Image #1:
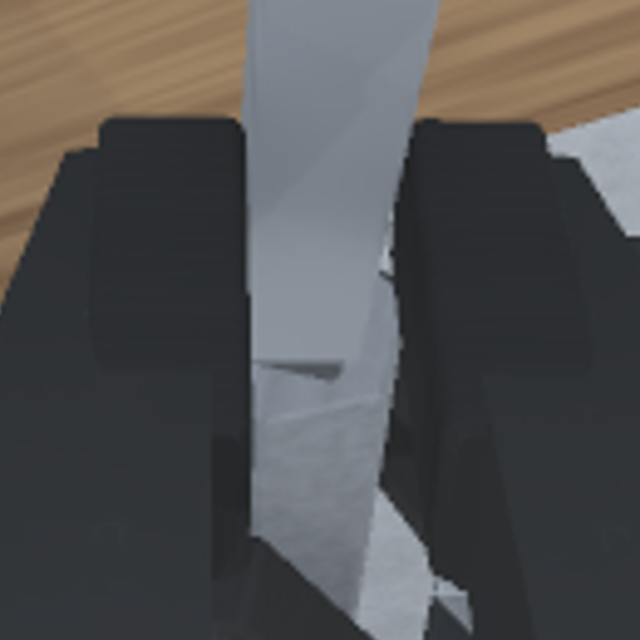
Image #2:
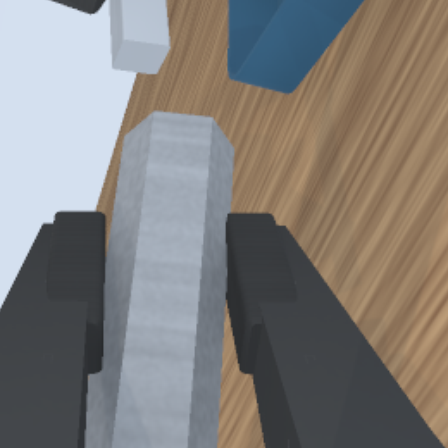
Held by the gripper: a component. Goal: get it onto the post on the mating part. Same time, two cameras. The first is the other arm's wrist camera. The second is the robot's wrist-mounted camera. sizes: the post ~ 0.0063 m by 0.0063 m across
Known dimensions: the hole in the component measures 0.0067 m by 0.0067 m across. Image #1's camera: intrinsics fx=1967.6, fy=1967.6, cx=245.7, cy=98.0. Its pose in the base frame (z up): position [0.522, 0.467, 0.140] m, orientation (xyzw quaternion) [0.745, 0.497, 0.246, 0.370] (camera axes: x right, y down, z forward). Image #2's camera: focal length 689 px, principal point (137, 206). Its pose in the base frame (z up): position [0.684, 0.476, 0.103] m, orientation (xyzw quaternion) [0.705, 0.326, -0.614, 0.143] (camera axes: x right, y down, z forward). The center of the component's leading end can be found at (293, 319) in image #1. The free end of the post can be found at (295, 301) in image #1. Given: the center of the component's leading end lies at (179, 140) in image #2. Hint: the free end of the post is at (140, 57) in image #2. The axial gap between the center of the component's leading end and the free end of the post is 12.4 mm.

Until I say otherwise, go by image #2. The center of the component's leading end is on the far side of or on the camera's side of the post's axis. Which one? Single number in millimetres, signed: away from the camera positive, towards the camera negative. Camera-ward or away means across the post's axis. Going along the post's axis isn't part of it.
1
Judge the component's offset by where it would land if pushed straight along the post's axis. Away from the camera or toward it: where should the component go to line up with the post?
Toward it
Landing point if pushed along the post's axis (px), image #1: (306, 226)
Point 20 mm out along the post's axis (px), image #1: (277, 434)
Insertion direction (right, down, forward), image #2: [-0.05, -0.91, 0.42]
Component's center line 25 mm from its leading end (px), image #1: (277, 522)
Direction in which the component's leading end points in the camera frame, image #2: [0.11, -0.88, 0.47]
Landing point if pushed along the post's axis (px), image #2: (172, 59)
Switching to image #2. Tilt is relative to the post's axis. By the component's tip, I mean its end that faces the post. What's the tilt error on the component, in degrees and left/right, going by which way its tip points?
9.3° right
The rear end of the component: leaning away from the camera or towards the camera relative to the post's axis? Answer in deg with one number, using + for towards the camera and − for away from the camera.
3.9
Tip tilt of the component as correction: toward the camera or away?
As correction, the tip should be tilted 3.9° toward the camera.
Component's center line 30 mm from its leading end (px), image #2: (154, 379)
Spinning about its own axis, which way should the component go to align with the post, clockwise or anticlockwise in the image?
It should go clockwise.
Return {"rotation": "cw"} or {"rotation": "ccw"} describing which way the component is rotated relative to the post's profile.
{"rotation": "ccw"}
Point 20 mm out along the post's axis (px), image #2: (149, 194)
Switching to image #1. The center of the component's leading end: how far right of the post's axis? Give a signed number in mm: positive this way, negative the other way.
0
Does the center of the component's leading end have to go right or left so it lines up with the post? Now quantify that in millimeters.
0 mm
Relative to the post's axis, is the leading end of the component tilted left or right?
Left
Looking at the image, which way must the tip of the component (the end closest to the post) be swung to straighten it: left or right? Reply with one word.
right
